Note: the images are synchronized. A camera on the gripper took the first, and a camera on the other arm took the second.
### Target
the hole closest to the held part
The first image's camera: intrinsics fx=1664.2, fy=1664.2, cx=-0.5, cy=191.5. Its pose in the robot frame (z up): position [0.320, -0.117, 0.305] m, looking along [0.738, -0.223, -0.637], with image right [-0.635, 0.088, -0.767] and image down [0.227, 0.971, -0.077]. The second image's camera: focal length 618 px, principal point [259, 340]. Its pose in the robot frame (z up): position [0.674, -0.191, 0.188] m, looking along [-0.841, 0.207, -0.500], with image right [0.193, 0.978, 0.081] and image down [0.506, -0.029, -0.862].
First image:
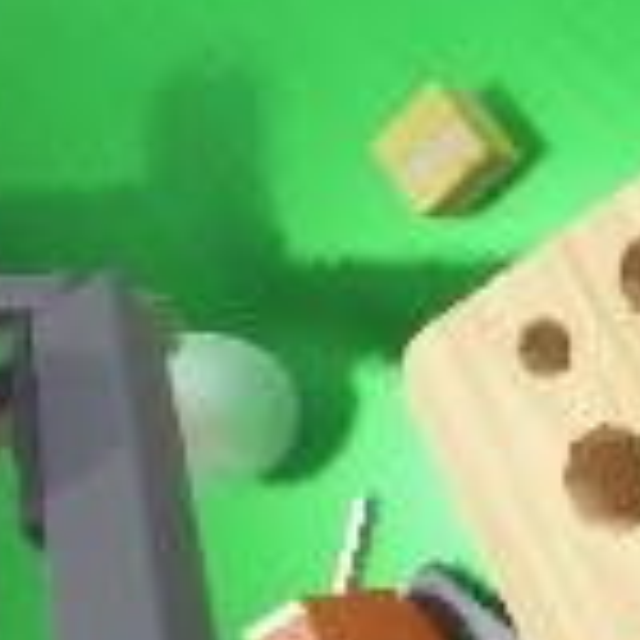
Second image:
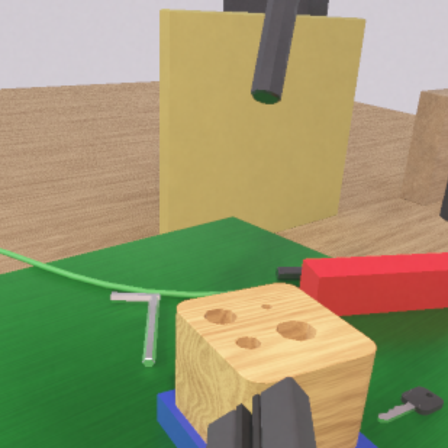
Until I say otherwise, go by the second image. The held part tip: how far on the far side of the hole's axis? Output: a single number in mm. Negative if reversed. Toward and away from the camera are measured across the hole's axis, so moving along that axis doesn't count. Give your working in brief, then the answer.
The second image: tip at [265, 98], hole at [248, 341]
The first image: tip at [148, 327], hole at [543, 348]
Let g be the gap along the axis, d the offset away from the second image's camera, and s the offset to the right in the second image
s ≈ -1.2 mm
In the second image it looks 78.8 mm out along the axis: 0.86 g + 0.5 d = 78.8
In the first image it looks 47.4 mm out along the axis: 0.53 g - 0.85 d + 0.03 s = 47.4
Solving: g = 91.1 mm, d = 1.0 mm
Answer: 1.0
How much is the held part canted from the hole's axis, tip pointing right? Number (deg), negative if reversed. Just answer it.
-6
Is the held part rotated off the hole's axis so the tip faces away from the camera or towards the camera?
Towards
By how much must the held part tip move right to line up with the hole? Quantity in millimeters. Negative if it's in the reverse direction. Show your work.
Tip at [265, 98], hole at [248, 341]
Gap along the axis ≈ 90.6 mm
Pushed straight in, it lands at [245, 340]
Its miss has a component of 3.0 px left
Scale that way ≈ 2.53 px/mm
Offset = 3.0 / 2.53 = 1.2 mm
Answer: 1.2
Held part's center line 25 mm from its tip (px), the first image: [95, 351]
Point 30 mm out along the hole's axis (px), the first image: [431, 345]
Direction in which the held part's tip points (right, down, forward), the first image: [0.32, -0.03, 0.95]
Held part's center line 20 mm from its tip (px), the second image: [276, 38]
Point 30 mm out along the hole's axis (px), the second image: [254, 272]
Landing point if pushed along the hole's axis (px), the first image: [549, 341]
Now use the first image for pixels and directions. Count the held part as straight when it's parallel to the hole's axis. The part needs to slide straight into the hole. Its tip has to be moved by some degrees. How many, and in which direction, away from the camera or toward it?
31 degrees, toward the camera.
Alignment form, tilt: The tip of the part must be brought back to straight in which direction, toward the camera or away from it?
The tip must be brought back 31° toward the camera.
